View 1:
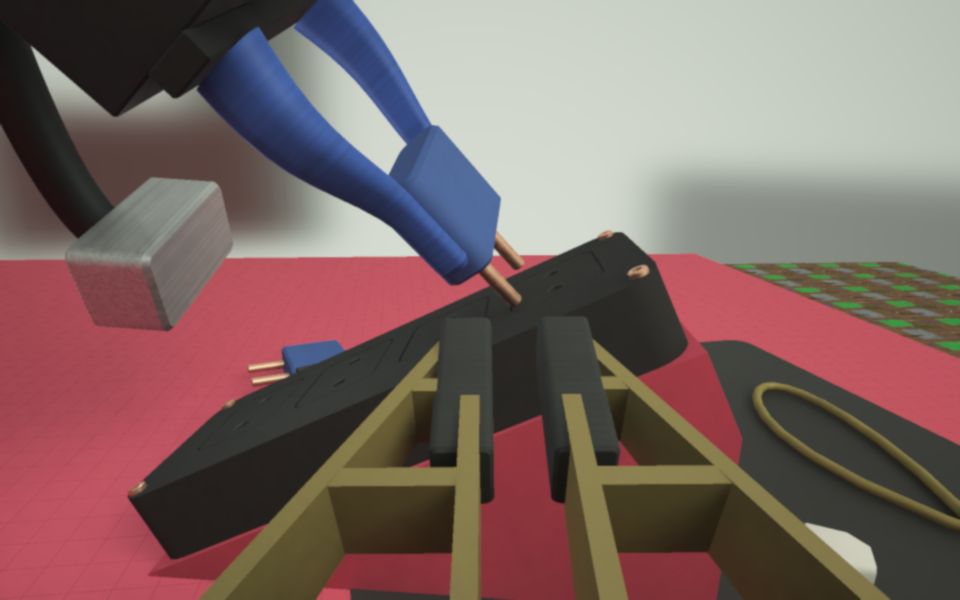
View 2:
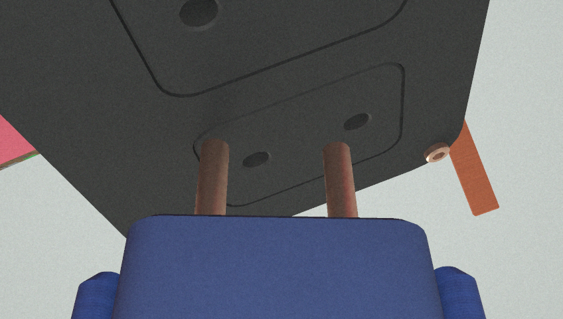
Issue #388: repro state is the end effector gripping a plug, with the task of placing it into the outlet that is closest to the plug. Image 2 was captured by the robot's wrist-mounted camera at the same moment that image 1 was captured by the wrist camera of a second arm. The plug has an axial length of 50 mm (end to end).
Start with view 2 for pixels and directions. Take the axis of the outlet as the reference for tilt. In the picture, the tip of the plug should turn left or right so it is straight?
left
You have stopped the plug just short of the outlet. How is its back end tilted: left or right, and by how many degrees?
Left, 14°
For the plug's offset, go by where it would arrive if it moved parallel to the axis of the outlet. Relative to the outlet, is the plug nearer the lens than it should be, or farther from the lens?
Nearer
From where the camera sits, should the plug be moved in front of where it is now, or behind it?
behind
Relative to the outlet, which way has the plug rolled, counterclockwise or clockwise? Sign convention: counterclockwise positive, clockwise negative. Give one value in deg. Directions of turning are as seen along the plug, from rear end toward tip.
-14
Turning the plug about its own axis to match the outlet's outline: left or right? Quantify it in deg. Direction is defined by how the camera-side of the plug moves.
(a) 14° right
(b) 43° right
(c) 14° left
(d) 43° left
c
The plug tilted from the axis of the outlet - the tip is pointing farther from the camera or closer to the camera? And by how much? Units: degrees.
Farther, 16°
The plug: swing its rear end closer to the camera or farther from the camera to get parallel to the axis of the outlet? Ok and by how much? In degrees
Farther, 16°
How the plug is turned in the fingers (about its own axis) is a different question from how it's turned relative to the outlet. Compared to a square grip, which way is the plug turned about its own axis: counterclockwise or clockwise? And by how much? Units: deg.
Clockwise, 3°
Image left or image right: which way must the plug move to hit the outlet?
Image right
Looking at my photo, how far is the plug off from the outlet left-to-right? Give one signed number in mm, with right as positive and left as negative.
-5 mm
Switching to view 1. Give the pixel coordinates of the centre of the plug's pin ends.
(518, 283)
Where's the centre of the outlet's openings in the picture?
(553, 279)
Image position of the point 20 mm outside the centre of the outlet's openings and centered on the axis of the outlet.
(527, 222)
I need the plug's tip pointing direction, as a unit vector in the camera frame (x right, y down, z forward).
[0.64, 0.64, 0.42]
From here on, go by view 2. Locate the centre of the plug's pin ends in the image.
(275, 147)
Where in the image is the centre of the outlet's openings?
(306, 142)
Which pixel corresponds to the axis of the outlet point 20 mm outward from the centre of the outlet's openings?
(349, 241)
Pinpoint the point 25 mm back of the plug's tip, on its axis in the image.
(277, 285)
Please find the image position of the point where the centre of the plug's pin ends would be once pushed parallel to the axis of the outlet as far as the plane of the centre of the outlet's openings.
(266, 123)
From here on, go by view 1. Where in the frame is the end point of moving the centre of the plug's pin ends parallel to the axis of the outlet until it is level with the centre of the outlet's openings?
(524, 297)
